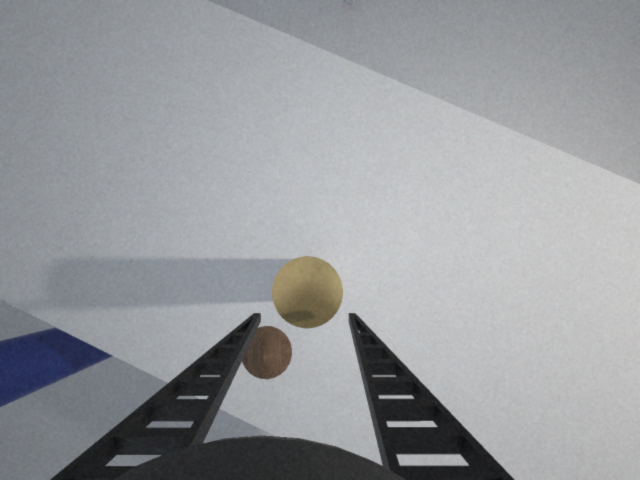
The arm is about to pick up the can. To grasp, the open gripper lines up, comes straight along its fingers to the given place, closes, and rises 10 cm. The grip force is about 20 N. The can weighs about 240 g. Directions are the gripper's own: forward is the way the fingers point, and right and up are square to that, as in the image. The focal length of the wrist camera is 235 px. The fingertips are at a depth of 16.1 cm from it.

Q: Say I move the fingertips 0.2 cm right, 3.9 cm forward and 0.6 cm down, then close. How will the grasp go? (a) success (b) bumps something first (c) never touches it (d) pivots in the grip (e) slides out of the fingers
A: a

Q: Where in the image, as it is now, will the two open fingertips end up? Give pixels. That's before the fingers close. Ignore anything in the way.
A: [274, 301] and [344, 301]

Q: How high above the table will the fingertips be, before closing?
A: 10.7 cm
